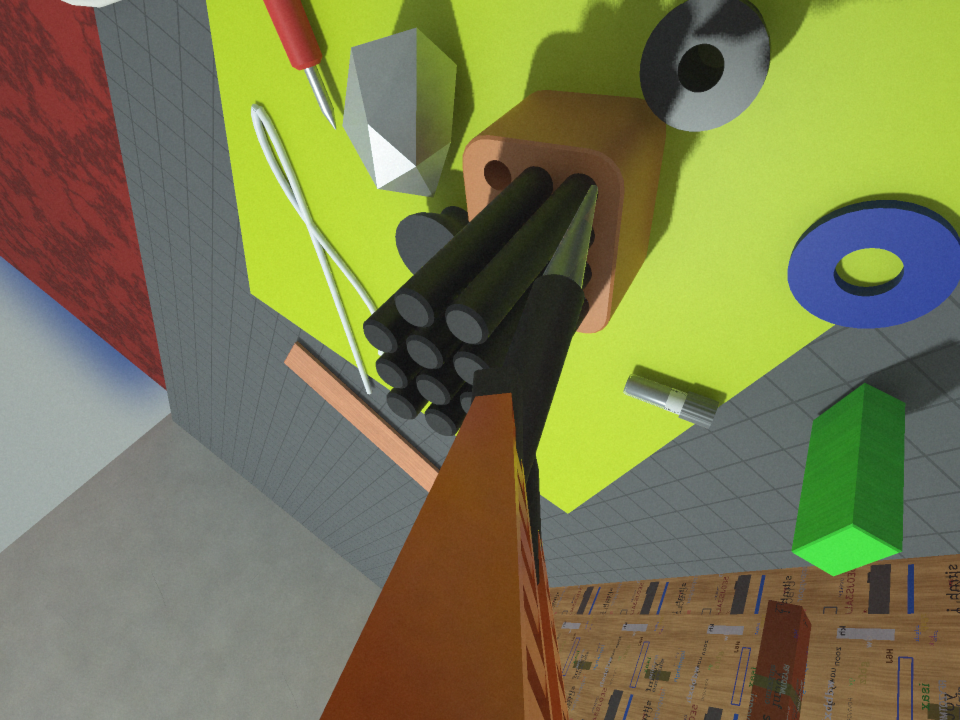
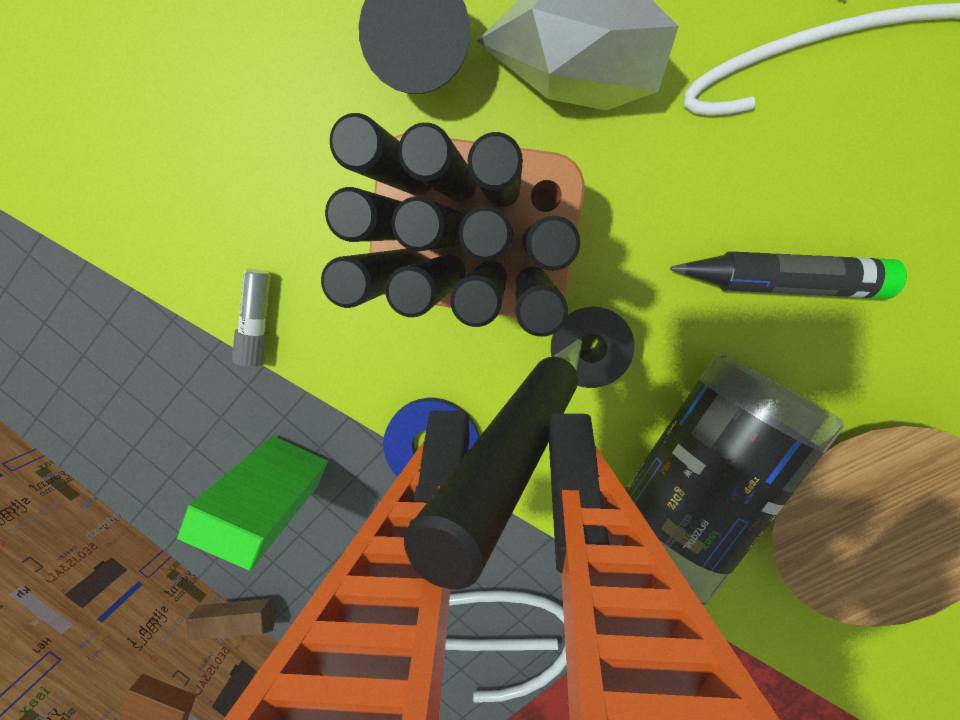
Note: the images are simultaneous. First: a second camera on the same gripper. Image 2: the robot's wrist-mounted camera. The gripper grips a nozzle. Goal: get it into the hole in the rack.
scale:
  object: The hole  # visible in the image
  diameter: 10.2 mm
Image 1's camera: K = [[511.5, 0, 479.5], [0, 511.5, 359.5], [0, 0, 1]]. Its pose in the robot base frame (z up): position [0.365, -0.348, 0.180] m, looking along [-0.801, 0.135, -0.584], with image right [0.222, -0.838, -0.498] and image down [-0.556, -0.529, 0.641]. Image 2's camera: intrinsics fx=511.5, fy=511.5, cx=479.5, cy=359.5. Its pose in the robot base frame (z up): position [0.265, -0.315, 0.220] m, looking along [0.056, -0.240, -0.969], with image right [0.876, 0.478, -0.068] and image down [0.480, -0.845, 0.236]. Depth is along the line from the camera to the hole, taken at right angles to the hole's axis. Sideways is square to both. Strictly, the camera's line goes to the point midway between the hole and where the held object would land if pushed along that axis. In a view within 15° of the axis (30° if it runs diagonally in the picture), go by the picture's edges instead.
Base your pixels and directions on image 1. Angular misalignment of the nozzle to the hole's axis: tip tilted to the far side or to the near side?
Near side
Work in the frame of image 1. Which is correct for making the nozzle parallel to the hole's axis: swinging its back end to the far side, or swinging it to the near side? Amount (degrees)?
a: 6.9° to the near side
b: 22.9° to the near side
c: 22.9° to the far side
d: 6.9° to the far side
a
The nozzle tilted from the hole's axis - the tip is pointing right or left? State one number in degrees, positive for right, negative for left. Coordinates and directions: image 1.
-16.3
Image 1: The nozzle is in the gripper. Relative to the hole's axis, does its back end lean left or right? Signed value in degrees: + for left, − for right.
-16.3
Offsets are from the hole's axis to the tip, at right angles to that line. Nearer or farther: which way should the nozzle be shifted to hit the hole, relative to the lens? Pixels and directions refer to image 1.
Farther
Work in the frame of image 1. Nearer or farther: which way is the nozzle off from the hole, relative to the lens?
Nearer
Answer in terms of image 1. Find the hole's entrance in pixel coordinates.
(497, 175)
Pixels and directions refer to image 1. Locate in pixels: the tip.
(594, 187)
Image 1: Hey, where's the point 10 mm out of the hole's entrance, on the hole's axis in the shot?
(482, 189)
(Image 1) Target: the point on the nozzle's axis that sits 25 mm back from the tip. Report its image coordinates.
(566, 268)
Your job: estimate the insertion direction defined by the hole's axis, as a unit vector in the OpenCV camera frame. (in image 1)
[0.50, -0.64, 0.58]
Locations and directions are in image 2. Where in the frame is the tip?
(578, 342)
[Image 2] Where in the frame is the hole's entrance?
(546, 196)
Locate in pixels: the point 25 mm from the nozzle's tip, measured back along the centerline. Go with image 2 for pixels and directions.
(560, 369)
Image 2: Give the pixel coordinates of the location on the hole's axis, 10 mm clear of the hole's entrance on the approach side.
(548, 193)
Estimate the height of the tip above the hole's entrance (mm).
26.4
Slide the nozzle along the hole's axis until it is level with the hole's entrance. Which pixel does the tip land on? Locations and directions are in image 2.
(569, 326)
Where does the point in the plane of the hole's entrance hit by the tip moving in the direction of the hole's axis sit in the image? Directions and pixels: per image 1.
(630, 143)
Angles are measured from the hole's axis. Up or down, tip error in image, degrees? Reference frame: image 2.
Up 5.4°
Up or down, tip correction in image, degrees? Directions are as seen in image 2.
Down 5.4°
